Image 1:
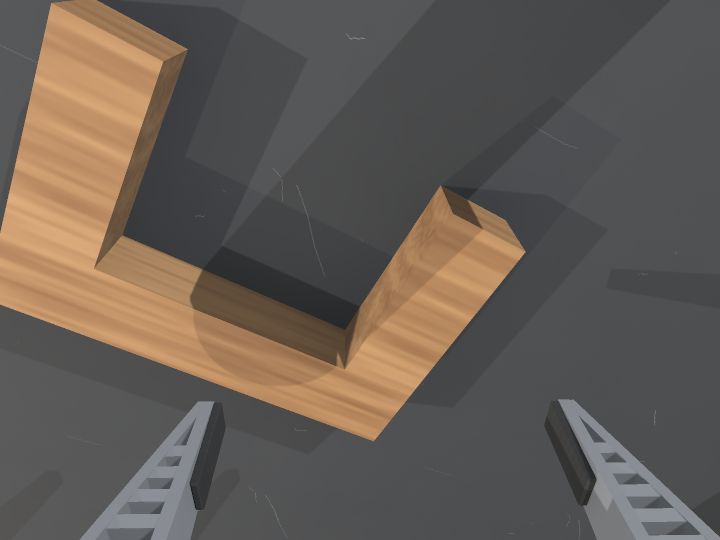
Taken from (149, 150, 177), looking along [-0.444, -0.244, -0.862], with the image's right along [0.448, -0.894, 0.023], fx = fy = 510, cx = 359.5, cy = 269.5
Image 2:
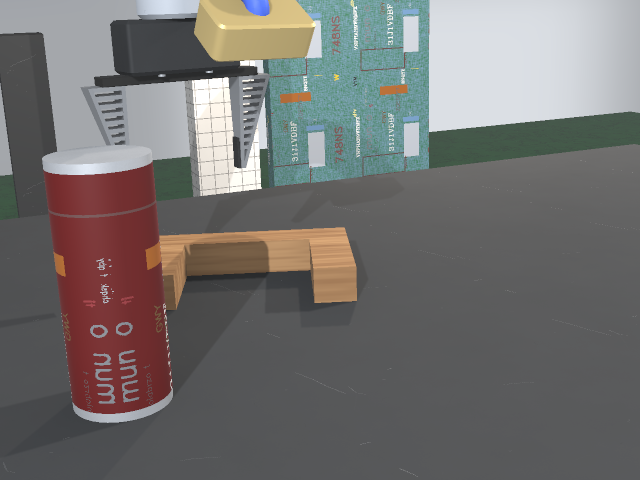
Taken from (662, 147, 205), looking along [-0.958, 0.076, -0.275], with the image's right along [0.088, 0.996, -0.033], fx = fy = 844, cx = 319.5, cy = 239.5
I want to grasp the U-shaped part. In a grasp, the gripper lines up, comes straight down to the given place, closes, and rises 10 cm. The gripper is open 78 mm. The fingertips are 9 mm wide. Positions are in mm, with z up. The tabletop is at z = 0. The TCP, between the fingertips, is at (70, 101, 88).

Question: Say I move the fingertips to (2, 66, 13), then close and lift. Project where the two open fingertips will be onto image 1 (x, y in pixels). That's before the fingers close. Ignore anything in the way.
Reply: (284, 410) and (459, 409)

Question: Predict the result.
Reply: It slips out as the fingers close.
